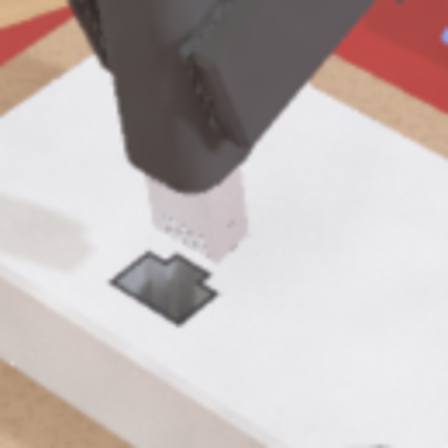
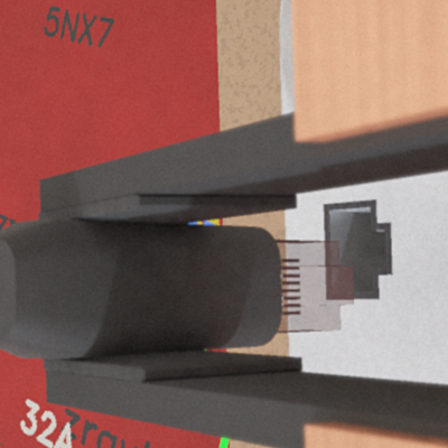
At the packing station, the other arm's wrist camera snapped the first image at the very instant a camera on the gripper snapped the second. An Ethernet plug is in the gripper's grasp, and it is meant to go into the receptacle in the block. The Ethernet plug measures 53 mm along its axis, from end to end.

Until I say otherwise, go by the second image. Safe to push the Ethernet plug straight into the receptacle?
No. Swing the Ethernet plug's rear end 5° to the near side, pivoting on its tip. Move the Ethernet plug 5 mm toward the top of the picture and 3 mm to the far side. Then slide it straight in.
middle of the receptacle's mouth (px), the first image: [163, 288]
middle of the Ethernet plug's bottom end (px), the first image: [201, 231]
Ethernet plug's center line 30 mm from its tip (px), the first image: [177, 64]
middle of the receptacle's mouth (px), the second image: [351, 250]
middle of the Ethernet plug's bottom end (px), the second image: [321, 286]
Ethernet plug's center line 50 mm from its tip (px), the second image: [10, 289]
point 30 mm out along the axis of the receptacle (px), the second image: [213, 249]
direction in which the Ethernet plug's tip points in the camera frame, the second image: [0.76, 0.00, 0.65]
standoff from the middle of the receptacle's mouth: 12 mm
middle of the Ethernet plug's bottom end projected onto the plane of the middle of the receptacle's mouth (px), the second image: [370, 284]
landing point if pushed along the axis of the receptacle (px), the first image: [203, 292]

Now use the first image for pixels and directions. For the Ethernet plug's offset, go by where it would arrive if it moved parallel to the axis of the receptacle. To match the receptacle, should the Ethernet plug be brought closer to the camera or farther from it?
Farther

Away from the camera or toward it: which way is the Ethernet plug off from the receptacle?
toward

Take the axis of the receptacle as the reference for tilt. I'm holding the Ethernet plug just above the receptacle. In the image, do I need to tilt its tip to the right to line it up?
No
